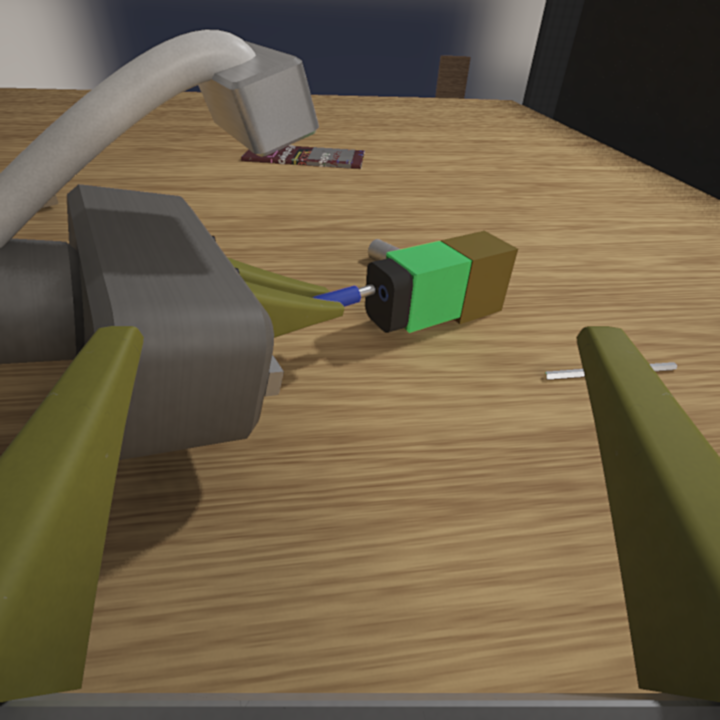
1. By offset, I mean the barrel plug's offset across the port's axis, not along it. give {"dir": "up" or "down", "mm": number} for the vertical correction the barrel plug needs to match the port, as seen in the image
{"dir": "down", "mm": 3.6}
